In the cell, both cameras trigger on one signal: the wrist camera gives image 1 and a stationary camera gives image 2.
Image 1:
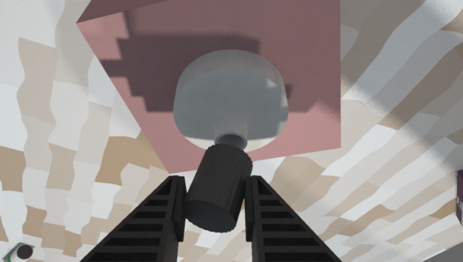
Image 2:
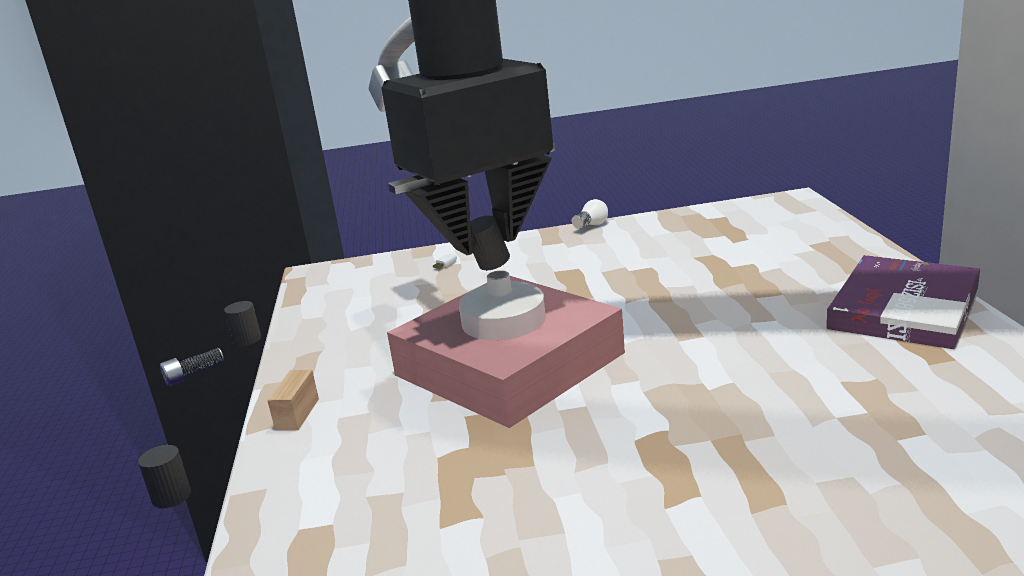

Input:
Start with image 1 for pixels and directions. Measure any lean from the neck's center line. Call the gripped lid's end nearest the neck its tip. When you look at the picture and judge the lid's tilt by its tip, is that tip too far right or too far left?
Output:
The tip is too far right.
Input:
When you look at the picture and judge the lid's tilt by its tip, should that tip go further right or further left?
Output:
The tip should go further left.
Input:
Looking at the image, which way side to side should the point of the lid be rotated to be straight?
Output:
Left
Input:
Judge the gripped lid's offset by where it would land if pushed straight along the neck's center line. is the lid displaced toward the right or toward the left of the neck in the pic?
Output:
toward the left
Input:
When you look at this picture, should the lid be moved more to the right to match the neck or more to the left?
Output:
right
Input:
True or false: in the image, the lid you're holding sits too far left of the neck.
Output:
True
